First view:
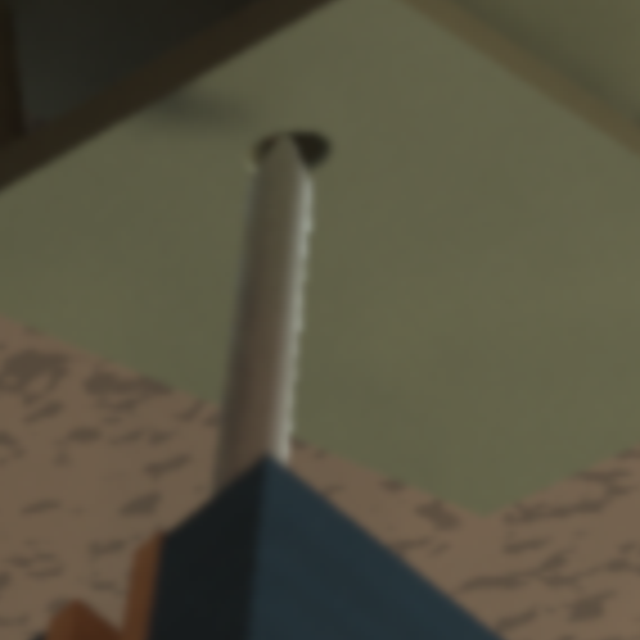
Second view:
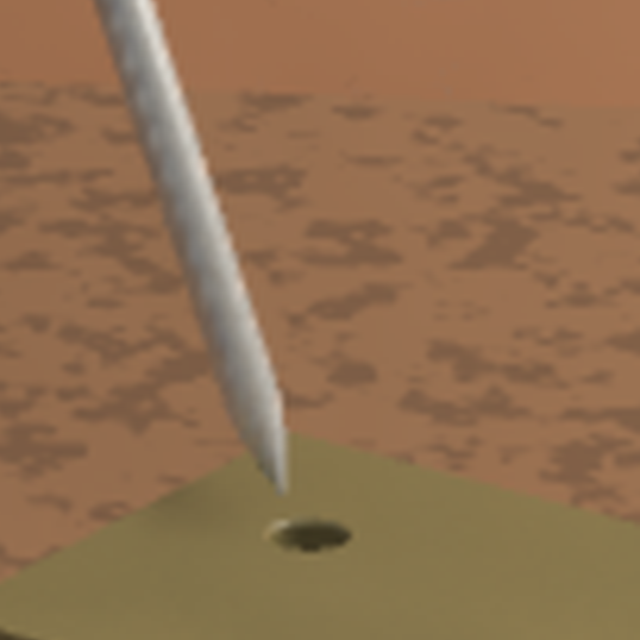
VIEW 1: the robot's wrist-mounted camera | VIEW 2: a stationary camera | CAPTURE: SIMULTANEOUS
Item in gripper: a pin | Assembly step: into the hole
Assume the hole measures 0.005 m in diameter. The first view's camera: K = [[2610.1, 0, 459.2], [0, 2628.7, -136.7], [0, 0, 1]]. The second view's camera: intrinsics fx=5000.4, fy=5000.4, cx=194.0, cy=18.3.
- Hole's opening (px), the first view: (288, 154)
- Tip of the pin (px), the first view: (285, 137)
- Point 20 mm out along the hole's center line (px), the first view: (342, 447)
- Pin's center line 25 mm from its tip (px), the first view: (257, 395)
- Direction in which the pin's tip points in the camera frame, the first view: [0.00, -0.45, 0.89]
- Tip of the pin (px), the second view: (282, 493)
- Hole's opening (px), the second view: (308, 534)
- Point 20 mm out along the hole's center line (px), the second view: (315, 244)
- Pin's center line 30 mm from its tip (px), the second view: (142, 62)
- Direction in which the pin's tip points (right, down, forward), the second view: [0.31, 0.95, -0.09]
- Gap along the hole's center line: 1.2 mm
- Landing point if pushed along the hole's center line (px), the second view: (281, 511)
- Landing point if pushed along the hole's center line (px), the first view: (282, 120)

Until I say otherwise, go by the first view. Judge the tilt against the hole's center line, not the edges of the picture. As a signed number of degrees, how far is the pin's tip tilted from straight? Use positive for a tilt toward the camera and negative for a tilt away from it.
-27°

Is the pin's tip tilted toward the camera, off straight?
No.

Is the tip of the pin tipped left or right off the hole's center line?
Right

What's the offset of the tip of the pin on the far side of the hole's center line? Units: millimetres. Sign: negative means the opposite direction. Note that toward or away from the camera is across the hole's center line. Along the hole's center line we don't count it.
-4.2

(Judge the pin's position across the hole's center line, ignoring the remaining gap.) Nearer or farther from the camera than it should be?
nearer

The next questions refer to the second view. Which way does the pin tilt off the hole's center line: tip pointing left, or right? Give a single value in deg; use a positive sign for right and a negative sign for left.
+19

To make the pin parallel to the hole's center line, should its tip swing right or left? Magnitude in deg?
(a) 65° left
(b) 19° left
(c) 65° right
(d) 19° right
b

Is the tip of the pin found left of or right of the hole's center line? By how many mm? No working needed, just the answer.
Left, 1.7 mm

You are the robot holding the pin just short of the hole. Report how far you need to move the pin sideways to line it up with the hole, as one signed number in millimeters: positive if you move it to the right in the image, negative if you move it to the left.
+1.7 mm

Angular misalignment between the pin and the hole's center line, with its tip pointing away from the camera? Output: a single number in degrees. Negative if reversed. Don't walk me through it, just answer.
-21

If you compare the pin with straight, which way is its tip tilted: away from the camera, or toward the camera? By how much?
Toward the camera, 21 degrees

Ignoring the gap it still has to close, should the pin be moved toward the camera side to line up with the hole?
Yes

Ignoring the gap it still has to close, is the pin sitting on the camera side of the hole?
No
